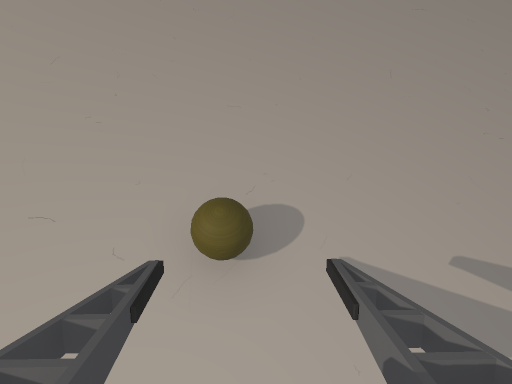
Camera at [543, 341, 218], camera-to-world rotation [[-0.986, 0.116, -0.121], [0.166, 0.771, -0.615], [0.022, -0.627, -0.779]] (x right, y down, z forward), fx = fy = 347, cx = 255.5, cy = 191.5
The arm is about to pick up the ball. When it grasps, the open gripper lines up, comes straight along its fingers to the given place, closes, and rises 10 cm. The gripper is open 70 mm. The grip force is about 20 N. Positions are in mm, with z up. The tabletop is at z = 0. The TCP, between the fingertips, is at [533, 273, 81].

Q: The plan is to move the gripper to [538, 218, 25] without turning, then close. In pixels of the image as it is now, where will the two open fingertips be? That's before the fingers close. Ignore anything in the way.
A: [170, 230] and [278, 229]

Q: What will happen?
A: It's held firmly, and lifts cleanly.

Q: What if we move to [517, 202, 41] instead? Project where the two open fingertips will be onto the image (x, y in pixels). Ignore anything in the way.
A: [198, 192] and [306, 191]

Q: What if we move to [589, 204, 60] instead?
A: [71, 189] and [192, 189]

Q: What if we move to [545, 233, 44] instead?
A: [153, 236] and [274, 235]

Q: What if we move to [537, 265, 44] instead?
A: [167, 285] and [300, 284]

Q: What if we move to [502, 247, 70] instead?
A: [229, 222] and [366, 221]

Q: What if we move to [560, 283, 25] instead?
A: [131, 340] and [263, 338]

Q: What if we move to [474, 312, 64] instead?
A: [314, 349] and [479, 347]

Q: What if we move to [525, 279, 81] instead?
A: [182, 277] and [347, 275]
